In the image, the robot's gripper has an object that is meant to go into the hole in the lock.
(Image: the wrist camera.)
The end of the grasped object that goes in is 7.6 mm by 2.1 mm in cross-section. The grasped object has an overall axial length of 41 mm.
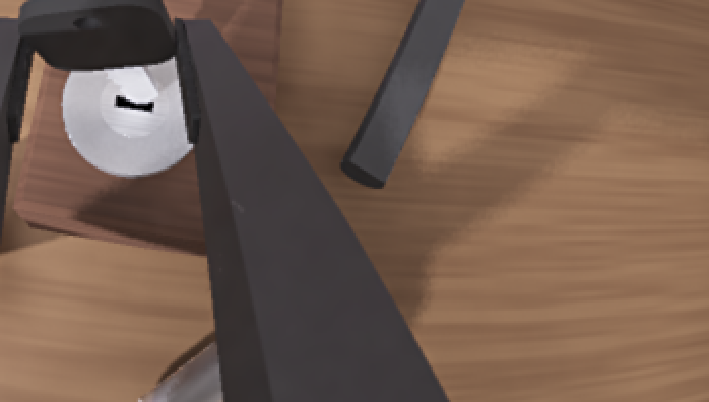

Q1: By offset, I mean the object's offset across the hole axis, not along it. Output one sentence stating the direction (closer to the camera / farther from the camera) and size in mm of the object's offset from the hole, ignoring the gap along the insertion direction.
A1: The object is 1 mm farther from the camera.
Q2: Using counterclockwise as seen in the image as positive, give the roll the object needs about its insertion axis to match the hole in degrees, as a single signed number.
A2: -10
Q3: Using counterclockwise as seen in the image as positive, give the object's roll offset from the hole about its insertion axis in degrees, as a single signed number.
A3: 10
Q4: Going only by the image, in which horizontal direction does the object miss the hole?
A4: Rightward
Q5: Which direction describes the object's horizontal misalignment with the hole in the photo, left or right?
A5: Right
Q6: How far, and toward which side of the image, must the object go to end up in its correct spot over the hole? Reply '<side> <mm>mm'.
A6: left 1mm
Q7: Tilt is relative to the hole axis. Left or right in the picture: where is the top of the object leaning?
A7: Left
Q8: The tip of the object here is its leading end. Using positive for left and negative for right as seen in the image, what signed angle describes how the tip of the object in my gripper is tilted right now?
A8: -16°
